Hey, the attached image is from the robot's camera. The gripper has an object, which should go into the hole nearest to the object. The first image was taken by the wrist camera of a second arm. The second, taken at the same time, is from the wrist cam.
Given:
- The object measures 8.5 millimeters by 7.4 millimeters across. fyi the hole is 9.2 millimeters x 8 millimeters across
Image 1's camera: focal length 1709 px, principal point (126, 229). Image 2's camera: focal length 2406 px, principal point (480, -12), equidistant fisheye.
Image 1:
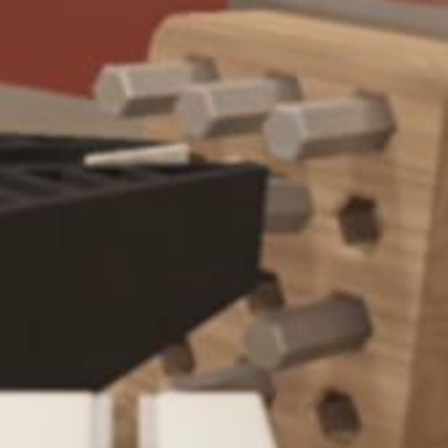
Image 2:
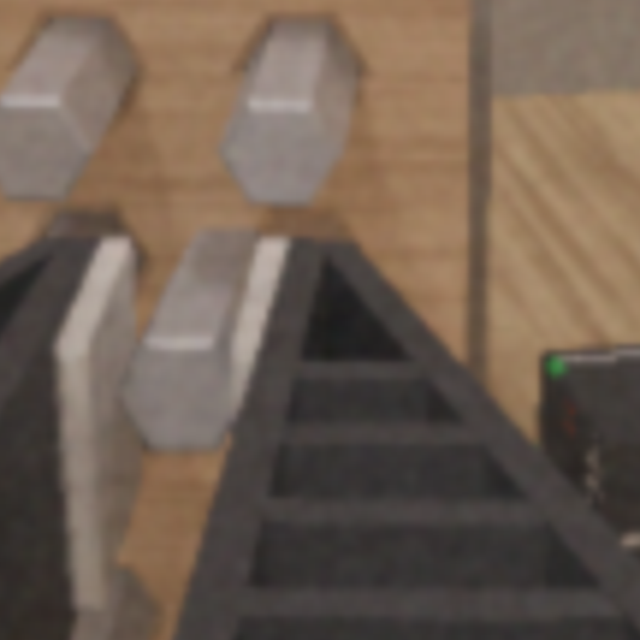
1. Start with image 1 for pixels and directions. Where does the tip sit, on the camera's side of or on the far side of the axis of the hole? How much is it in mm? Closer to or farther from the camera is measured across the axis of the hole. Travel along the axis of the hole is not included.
far side, 3 mm

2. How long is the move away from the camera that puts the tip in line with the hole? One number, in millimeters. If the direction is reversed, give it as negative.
-3

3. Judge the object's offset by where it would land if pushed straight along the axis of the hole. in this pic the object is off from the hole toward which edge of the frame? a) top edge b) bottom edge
a

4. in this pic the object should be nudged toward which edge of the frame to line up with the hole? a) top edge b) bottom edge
b

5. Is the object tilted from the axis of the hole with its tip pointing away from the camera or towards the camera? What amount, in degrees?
away, 2.1 deg

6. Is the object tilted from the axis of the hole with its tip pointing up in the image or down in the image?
down

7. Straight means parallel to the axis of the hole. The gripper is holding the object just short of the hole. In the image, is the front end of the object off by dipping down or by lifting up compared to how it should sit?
down

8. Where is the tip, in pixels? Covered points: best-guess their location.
(295, 206)

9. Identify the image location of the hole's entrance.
(356, 224)

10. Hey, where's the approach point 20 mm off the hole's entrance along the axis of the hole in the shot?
(273, 241)

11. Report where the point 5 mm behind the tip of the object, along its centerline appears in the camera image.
(274, 206)

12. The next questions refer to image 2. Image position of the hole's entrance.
(302, 268)

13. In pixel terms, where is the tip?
(230, 275)

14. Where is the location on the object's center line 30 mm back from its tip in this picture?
(181, 396)

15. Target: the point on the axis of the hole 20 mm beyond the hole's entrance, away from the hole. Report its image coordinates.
(282, 367)

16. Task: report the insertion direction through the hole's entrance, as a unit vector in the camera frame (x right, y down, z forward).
[0.00, -0.23, 0.97]

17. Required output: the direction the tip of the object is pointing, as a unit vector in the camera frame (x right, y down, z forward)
[0.00, -0.13, 0.99]

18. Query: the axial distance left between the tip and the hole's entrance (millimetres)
10 mm

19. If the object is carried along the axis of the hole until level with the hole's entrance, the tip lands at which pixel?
(242, 231)

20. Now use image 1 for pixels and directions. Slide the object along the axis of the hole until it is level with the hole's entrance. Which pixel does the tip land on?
(334, 199)
